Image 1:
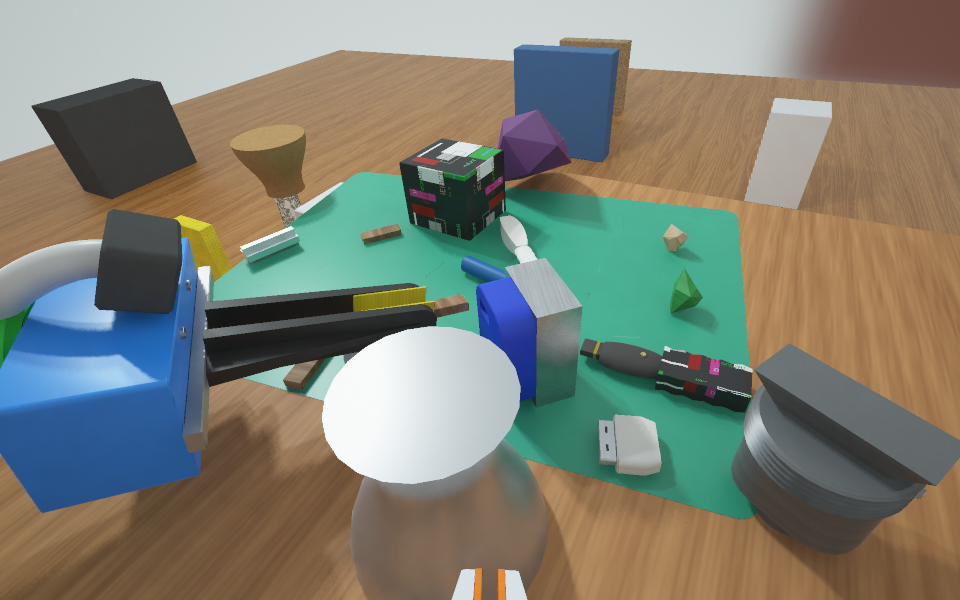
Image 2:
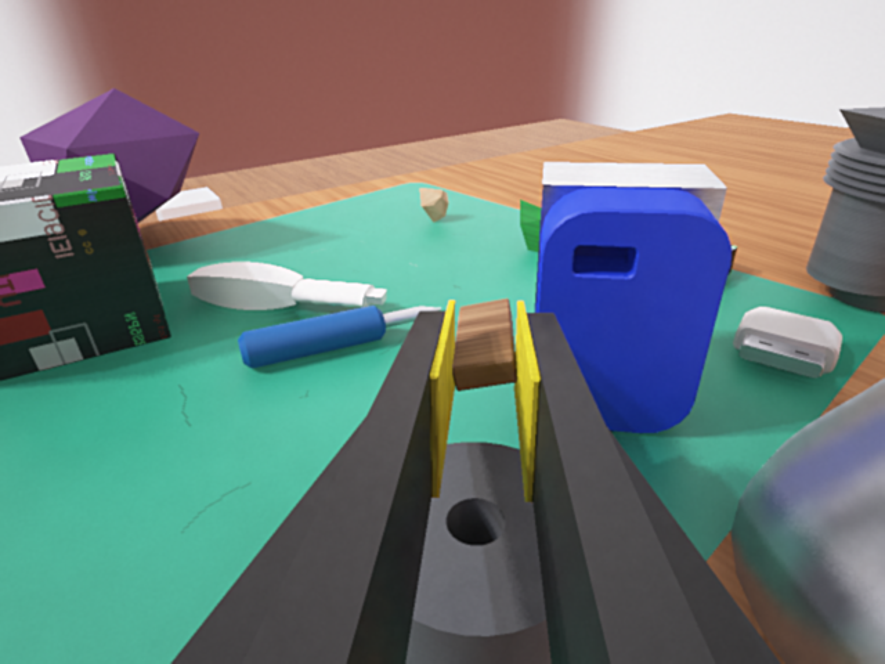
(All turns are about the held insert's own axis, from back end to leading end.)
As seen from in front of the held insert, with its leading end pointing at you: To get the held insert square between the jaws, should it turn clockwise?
No
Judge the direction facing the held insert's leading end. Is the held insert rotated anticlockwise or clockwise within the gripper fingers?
Clockwise
